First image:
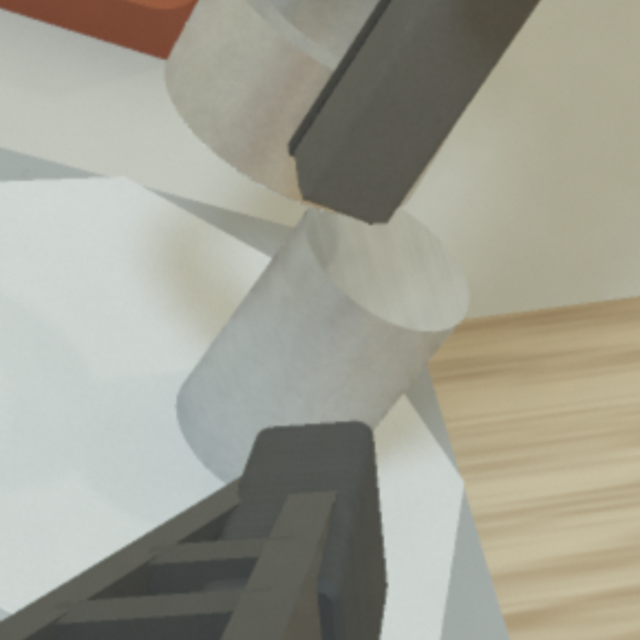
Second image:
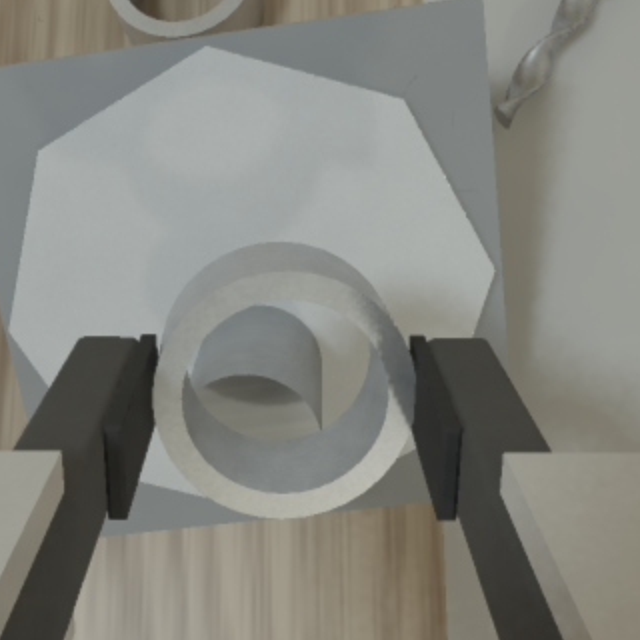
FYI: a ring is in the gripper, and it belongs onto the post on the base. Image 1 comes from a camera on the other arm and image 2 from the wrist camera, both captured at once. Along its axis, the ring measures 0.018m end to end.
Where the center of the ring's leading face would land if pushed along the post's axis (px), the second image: [281, 333]
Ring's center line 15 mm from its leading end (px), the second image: [284, 392]
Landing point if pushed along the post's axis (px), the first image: [253, 180]
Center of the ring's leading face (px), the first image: [291, 126]
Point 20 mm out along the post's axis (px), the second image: [237, 504]
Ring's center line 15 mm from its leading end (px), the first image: [346, 30]
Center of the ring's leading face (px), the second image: [278, 356]
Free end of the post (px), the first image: [388, 259]
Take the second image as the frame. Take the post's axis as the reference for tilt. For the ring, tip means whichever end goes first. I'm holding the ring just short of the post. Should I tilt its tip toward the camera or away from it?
Toward the camera.
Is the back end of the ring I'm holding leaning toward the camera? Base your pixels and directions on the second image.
Yes.
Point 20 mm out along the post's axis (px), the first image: [470, 151]
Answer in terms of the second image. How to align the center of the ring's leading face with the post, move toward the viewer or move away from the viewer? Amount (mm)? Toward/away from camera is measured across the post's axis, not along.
Away, 20 mm
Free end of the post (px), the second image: [247, 443]
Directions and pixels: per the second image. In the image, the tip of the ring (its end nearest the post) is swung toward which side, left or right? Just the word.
left
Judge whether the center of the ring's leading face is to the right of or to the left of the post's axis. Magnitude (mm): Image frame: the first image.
Left, 20 mm
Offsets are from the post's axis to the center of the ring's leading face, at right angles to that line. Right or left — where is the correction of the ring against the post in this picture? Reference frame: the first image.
Right
